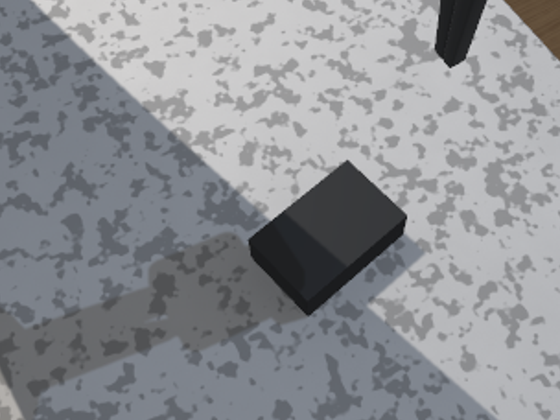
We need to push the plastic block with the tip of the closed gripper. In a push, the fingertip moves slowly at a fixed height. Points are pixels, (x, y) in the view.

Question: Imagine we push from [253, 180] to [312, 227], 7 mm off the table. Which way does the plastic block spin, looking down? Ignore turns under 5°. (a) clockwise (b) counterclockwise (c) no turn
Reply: c
